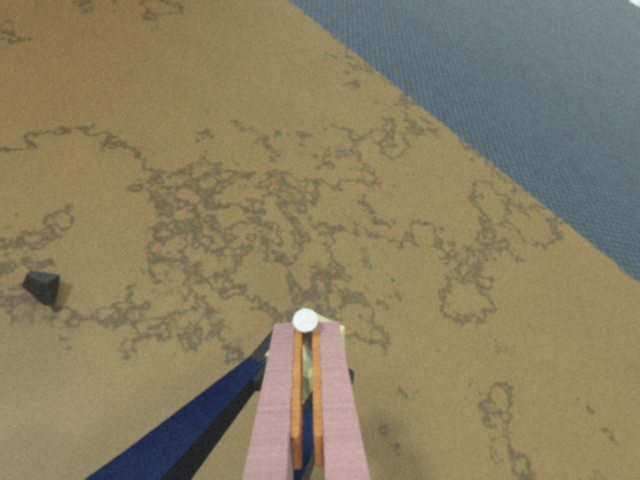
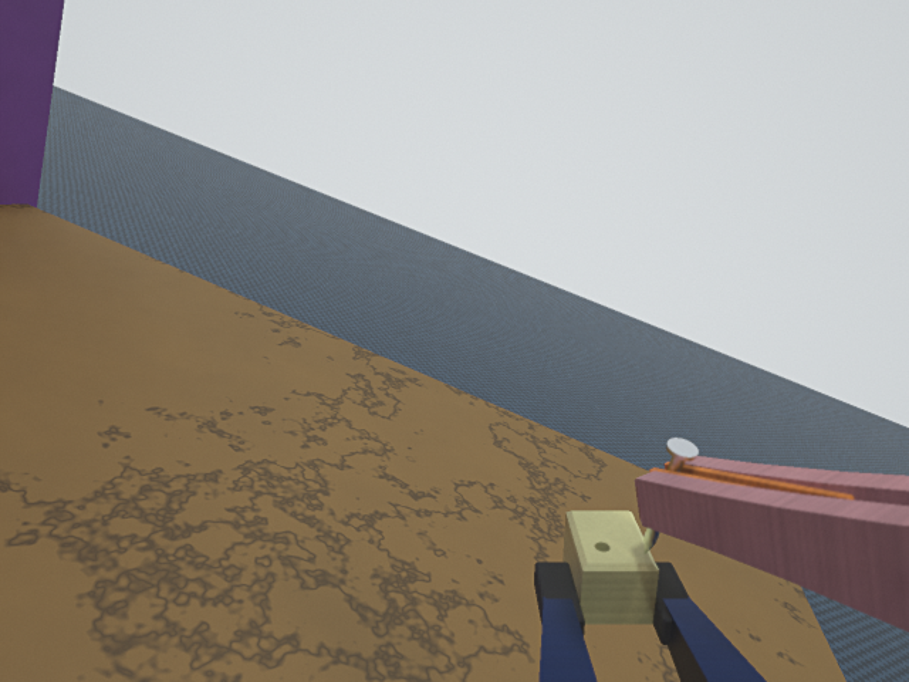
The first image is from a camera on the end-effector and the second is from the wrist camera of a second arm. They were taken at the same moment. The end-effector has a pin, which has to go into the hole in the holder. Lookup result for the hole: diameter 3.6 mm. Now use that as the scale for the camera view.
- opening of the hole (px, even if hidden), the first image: [291, 344]
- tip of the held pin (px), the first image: [310, 363]
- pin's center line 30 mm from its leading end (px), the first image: [305, 321]
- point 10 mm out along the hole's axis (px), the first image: [289, 325]
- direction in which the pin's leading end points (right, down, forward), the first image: [0.02, 0.59, 0.80]
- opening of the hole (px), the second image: [602, 546]
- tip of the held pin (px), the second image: [645, 553]
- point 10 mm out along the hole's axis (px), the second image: [605, 509]
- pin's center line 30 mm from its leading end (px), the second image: [681, 449]
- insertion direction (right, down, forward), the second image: [0.00, 0.95, 0.32]
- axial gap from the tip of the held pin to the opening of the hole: 0 mm
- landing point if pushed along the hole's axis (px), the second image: [645, 554]
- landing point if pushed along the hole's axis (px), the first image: [310, 363]
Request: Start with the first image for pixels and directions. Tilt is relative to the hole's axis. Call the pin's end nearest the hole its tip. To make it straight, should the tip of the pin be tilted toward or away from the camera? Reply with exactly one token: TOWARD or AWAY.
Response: TOWARD
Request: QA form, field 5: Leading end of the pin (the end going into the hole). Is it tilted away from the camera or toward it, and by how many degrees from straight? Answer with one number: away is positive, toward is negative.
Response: 12°
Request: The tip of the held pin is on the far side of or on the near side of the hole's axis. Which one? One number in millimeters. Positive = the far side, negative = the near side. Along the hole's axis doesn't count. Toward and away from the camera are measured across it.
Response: -8
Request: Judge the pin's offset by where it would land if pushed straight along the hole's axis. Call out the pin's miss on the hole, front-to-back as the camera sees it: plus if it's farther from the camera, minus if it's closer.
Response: -8 mm
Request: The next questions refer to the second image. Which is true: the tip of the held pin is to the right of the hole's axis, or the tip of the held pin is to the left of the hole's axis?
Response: right
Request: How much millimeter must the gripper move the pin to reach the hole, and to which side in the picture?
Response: 10 mm to the left
